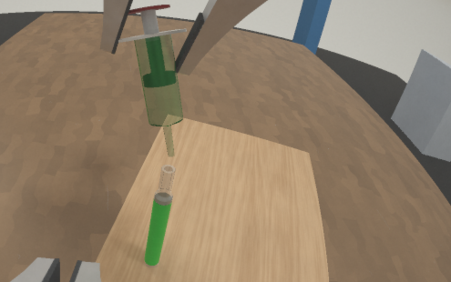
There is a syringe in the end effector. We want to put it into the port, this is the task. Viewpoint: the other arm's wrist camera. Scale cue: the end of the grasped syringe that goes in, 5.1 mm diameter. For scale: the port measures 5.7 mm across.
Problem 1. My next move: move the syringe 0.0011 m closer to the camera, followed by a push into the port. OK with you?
Not yet. That move goes the wrong way. Swing the syringe's upper end 17° right and 12° closer to the camera, pivoting on its tip. Shift the syringe 0.0011 m farther from the camera. Then slide it straight in.
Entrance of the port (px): (168, 168)
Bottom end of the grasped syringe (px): (171, 155)
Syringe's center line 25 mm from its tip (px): (165, 117)
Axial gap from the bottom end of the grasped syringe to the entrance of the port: 0.0117 m
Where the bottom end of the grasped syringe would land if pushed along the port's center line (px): (168, 169)
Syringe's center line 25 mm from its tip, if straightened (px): (177, 121)
